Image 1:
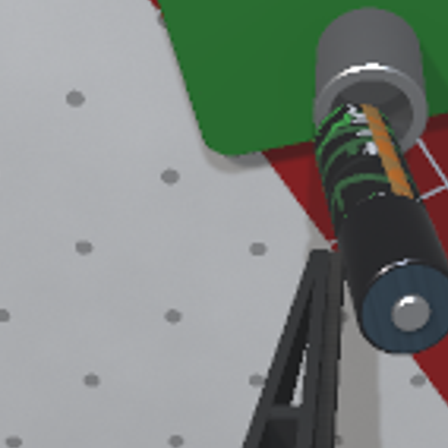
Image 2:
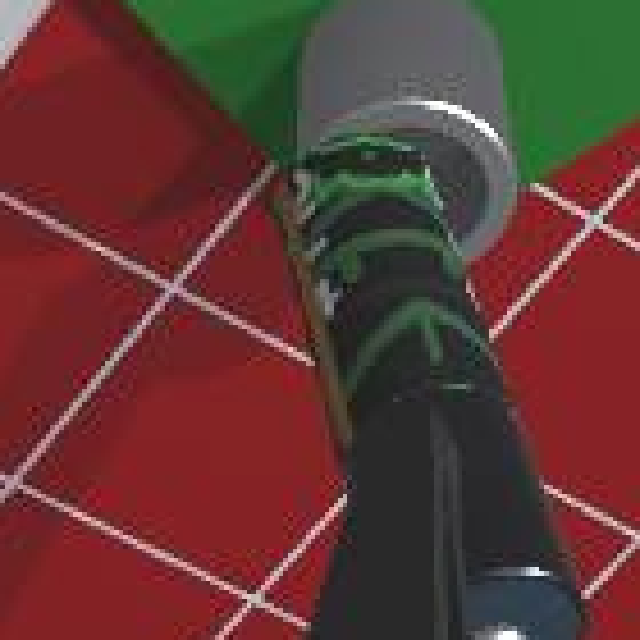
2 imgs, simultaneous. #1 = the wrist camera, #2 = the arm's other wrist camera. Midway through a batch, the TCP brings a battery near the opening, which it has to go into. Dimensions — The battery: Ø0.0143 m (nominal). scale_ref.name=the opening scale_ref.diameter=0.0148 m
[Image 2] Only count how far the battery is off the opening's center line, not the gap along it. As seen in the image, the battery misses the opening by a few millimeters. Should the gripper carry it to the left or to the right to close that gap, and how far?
To the right, 4.9 mm
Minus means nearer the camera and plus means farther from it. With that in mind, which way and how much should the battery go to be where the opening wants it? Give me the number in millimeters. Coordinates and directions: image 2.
+1.3 mm
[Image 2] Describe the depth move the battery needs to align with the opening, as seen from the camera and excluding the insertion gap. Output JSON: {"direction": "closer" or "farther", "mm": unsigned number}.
{"direction": "farther", "mm": 1.3}
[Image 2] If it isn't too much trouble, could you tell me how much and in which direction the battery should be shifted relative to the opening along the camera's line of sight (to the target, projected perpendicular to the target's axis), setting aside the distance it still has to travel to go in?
1.3 mm away from the camera
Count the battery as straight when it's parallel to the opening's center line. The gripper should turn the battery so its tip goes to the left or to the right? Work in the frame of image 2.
So the tip goes to the right.
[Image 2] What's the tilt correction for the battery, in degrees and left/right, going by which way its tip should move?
11° right
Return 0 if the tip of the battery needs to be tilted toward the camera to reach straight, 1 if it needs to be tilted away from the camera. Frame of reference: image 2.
1
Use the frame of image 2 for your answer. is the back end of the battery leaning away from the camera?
yes
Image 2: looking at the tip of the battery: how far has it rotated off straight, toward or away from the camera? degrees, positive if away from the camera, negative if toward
-4°
